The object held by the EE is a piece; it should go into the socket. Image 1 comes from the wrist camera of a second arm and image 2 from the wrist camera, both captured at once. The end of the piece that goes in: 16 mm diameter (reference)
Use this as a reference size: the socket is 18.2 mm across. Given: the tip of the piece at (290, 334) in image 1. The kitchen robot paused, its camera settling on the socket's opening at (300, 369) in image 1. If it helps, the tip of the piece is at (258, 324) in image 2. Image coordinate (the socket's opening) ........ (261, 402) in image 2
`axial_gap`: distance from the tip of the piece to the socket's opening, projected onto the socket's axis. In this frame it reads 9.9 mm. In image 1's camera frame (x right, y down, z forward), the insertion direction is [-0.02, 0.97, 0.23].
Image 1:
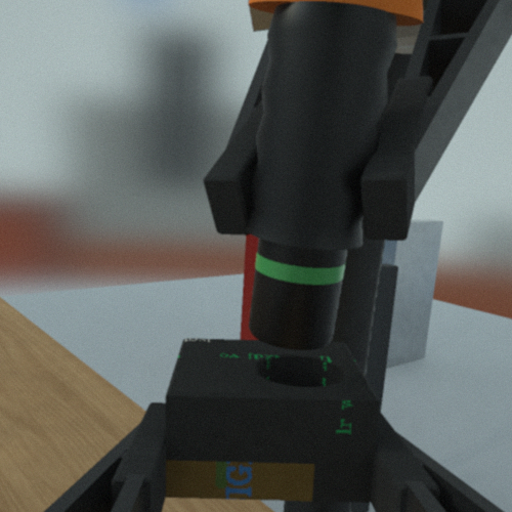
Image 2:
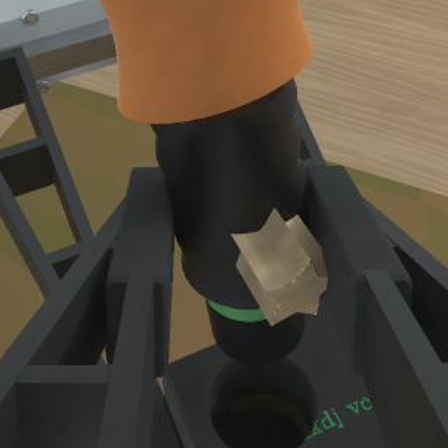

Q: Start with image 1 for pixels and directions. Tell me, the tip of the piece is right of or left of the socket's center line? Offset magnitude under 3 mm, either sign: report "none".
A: none
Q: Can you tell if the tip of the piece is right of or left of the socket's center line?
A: left
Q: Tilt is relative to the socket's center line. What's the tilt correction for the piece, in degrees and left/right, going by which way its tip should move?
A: 5° right
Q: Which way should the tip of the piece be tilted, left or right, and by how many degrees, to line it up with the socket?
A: Right, 5 degrees
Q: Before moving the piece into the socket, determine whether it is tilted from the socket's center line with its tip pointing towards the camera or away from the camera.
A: away
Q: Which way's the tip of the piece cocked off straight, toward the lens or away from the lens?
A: Away
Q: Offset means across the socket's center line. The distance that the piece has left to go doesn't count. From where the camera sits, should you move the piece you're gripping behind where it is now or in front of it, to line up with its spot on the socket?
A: Behind
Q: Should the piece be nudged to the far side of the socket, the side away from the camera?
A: Yes
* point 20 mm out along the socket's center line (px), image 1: (305, 274)
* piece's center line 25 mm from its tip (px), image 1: (308, 202)
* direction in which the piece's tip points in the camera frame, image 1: [-0.10, 0.95, 0.31]
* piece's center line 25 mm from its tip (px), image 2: (241, 225)
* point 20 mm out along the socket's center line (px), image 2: (262, 335)
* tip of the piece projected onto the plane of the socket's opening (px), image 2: (258, 356)
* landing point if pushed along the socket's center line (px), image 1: (287, 383)
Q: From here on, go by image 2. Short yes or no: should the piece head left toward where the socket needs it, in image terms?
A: No
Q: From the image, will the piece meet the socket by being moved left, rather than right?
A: No
